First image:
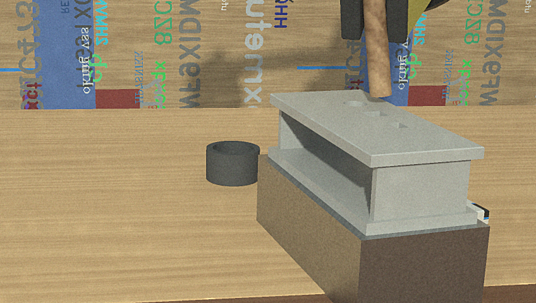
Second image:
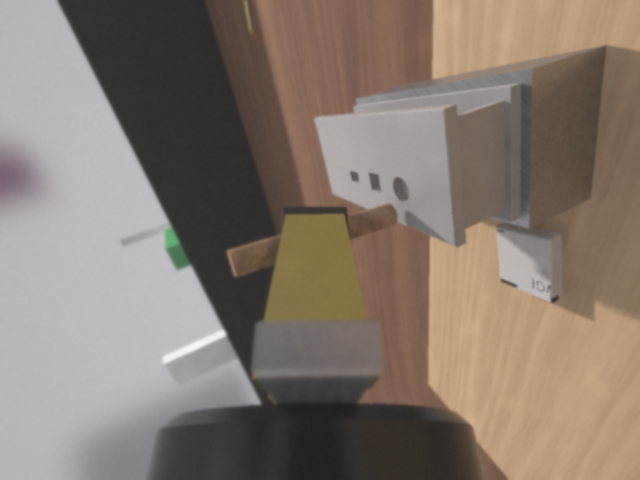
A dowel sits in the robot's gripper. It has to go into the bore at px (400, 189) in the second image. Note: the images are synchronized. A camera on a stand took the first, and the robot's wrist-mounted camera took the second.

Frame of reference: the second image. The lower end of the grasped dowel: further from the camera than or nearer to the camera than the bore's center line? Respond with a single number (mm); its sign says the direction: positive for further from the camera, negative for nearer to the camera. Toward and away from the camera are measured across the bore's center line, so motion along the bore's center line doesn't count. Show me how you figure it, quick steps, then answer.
The second image: tip at (390, 214), bore at (400, 189)
The first image: tip at (380, 95), bore at (355, 103)
Let g be the gap along the axis, d the offset away from the second image's camera, and s the offset downward in the second image
s ≈ 7.0 mm
In the second image it looks 6.7 mm out along the axis: 0.86 g + 0.51 d - 0.02 s = 6.7
In the first image it looks 9.8 mm across the axis (right is positive): 0.76 d + 0.65 s = 9.8
Solving: g = 3.9 mm, d = 6.9 mm
Answer: 6.9
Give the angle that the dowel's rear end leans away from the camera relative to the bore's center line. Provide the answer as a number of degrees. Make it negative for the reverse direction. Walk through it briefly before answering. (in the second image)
If it were straight, the dowel would be seen about 62° from end-on
It's seen about 56° from end-on
Its rear end leans 62 - 56 = 6° nearer to the camera, so its tip points further from the camera
Answer: -6
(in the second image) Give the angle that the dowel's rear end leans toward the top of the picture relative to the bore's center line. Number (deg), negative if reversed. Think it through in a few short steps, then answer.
Tip at (390, 214)
50 mm back along its center line: (264, 253)
If it were straight, that would be at (266, 265)
The difference has a component of 12.1 px toward the top of the picture
At about 3.03 px/mm, that's 12.1 / 3.03 = 4.0 mm
Its rear end leans asin(4.0 / 50) = 5° that way, so its tip points toward the bottom of the picture
Answer: 5
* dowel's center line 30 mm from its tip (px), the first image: (375, 18)
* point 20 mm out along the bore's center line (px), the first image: (358, 53)
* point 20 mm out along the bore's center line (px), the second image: (352, 208)
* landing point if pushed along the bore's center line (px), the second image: (398, 211)
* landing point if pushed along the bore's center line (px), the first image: (380, 104)
